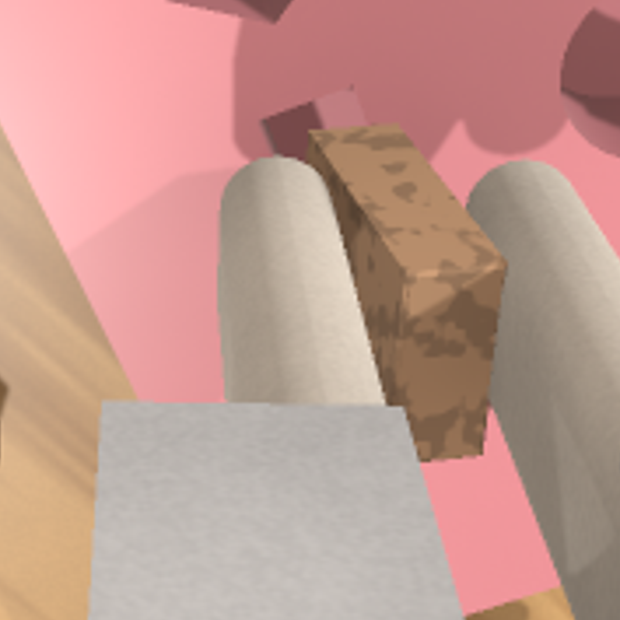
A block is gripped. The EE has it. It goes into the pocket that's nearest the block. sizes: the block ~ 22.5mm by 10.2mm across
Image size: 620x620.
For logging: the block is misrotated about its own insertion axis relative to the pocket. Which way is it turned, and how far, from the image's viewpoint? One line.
clockwise 22.3 degrees

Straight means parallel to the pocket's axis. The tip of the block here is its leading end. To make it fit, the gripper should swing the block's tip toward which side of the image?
Right

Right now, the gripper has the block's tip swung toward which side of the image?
Left

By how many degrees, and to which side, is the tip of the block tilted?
8.7° to the left
